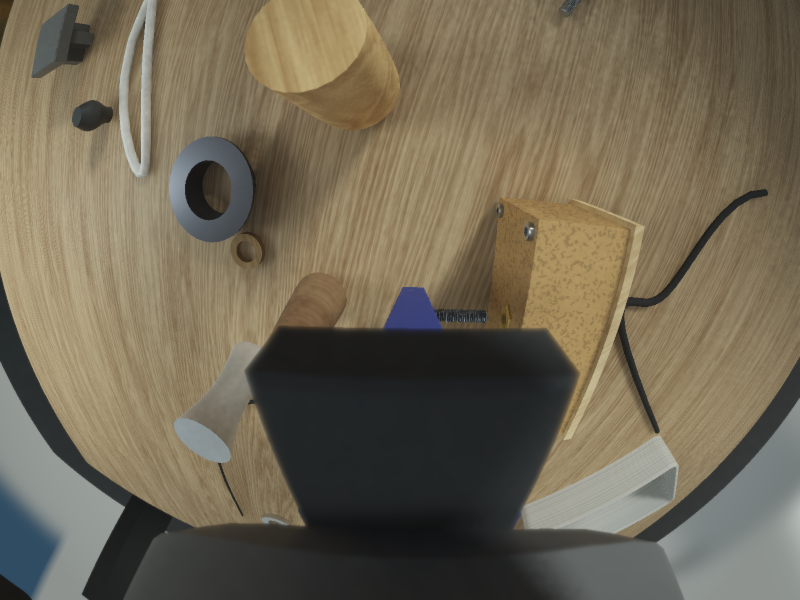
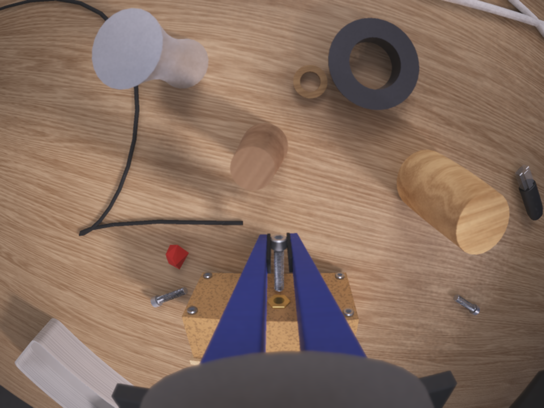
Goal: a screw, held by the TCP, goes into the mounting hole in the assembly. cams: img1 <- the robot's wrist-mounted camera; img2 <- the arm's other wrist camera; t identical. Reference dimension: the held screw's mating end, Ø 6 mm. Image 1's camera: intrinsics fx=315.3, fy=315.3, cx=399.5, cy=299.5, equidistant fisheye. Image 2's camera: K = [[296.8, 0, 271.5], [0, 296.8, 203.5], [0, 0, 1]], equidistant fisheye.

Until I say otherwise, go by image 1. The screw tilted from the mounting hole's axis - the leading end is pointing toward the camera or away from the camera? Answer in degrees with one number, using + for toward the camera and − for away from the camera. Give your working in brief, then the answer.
If it were straight, the screw would be seen about 77° from end-on
It's seen about 76° from end-on
Its rear end leans 77 - 76 = 1° toward the camera, so its leading end points away from the camera
So: -1

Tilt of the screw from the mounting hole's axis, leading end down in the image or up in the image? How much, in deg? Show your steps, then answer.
Leading end at [485, 316]
20 mm back along its center line: [439, 315]
If it were straight, that would be at [439, 316]
The difference has a component of 0.9 px up in the image
At about 2.38 px/mm, that's 0.9 / 2.38 = 0.4 mm
Its rear end leans asin(0.4 / 20) = 1° that way, so its leading end points down in the image
So: Down, 1°

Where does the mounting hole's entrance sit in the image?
[503, 319]

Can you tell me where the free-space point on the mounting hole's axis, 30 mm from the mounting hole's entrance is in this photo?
[433, 319]

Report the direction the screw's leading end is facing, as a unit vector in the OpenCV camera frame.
[1.00, 0.03, -0.03]

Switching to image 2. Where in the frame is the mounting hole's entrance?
[278, 300]

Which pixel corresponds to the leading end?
[279, 288]

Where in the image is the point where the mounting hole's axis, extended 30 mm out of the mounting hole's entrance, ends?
[277, 259]

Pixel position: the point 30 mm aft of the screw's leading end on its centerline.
[278, 245]

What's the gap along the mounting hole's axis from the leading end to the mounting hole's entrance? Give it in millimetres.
7.5 mm

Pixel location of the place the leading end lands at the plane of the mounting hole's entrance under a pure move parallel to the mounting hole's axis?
[279, 298]

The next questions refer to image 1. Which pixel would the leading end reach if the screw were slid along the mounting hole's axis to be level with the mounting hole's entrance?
[502, 316]

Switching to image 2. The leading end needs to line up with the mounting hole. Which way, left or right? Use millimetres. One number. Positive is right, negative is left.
-0.4
